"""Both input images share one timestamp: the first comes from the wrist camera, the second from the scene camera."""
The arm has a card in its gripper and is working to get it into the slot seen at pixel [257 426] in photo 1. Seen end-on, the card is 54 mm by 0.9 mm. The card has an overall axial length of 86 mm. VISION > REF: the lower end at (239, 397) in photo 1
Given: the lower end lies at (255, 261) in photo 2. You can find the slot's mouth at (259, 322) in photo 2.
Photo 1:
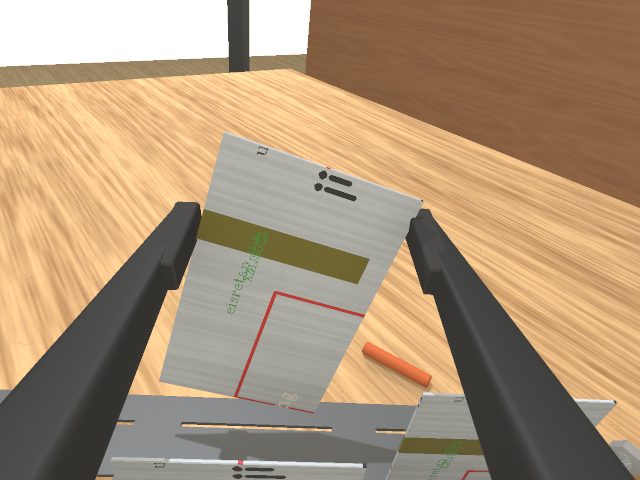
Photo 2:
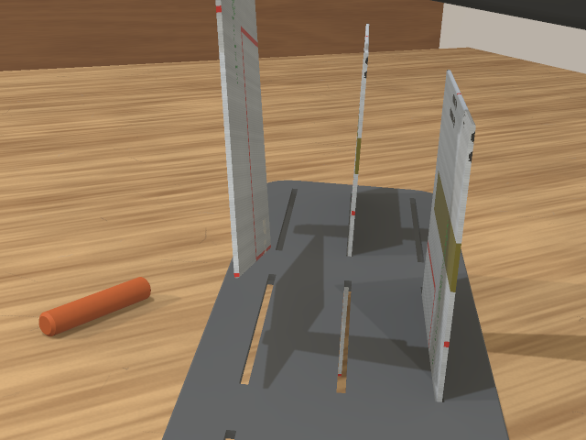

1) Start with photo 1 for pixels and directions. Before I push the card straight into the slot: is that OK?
No. Tilt the card's top 16 degrees left and 6 degrees closer to the camera, pivoting on its lower end. Shift the card 6 mm right and 2 mm closer to the camera. Then push it straight in.
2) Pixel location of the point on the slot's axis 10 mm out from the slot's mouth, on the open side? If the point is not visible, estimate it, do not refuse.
(258, 411)
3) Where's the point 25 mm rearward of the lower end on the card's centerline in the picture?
(260, 344)
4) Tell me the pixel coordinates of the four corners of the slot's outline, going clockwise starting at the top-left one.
(183, 421), (330, 426), (330, 431), (182, 426)
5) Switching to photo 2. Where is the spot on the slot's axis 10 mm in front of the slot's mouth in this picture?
(262, 278)
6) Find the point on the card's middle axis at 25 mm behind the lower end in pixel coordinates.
(246, 135)
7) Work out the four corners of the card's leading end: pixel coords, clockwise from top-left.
(235, 277), (266, 249), (270, 248), (240, 277)
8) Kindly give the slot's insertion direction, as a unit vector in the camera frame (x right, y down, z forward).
[-0.06, 0.95, 0.32]
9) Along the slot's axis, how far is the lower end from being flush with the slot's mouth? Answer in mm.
16 mm
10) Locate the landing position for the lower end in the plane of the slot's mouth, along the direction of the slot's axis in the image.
(251, 334)
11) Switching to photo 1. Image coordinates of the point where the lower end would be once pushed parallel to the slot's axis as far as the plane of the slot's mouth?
(240, 423)
